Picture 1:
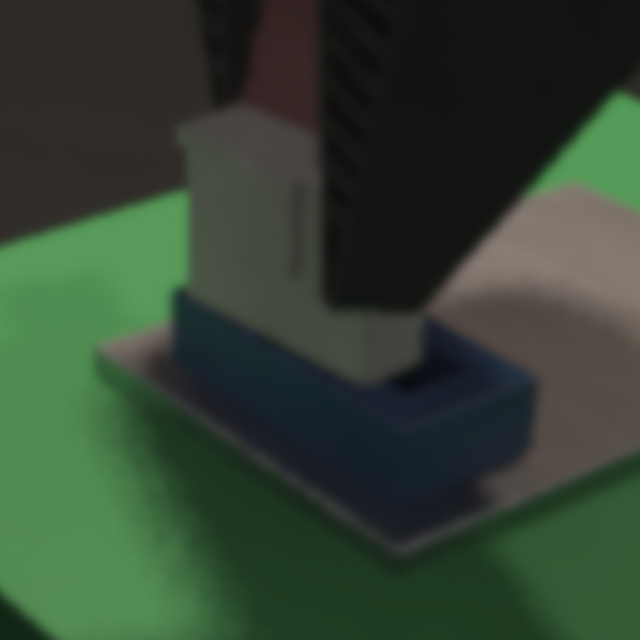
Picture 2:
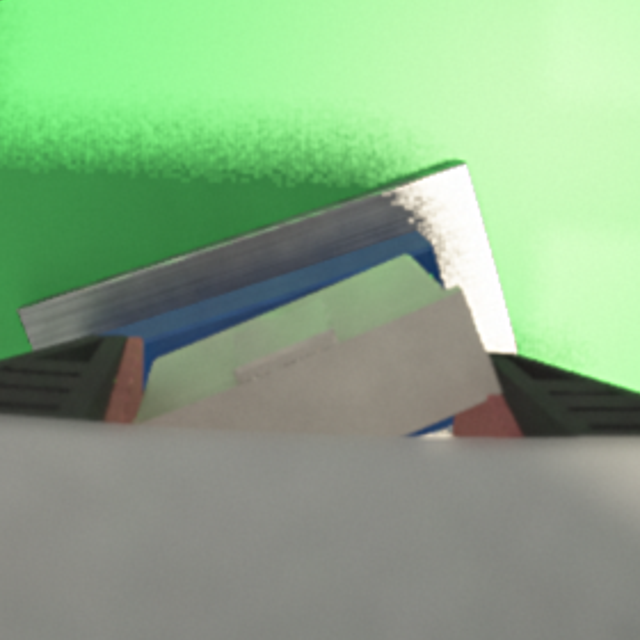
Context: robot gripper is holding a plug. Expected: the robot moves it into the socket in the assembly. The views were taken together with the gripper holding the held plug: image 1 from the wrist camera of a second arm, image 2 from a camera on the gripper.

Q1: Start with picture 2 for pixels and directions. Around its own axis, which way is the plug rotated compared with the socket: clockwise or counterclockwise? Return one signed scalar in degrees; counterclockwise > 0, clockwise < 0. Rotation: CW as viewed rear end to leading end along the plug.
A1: 5

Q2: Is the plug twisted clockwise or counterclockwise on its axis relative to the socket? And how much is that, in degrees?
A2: 5 deg counterclockwise

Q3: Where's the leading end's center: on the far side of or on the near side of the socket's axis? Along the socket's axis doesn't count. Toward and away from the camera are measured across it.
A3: near side

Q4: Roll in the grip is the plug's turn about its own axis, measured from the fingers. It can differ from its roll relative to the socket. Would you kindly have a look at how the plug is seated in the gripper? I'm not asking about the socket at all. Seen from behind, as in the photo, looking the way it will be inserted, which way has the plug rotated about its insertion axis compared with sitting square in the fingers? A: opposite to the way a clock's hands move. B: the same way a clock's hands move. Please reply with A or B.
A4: A

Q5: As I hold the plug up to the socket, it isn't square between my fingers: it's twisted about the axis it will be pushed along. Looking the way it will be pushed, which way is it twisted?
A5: Counterclockwise

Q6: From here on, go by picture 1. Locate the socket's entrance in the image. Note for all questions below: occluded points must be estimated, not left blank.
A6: [348, 329]

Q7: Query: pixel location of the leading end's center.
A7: [299, 327]

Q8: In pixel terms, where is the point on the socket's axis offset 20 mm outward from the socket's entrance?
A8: [359, 154]

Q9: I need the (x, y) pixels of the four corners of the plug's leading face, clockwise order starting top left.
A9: [183, 294], [240, 271], [423, 361], [365, 389]

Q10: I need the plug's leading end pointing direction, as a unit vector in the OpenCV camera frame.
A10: [0.02, 0.87, 0.49]

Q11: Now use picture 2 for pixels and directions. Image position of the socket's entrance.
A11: [279, 394]

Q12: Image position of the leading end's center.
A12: [296, 346]

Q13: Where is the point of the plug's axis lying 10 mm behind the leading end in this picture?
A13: [303, 378]

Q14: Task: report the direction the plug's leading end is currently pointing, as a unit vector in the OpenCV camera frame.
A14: [0.05, -0.14, 0.99]

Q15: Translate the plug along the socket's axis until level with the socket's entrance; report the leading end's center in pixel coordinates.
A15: [296, 346]

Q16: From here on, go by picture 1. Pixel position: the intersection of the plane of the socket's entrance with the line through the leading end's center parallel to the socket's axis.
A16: [299, 329]
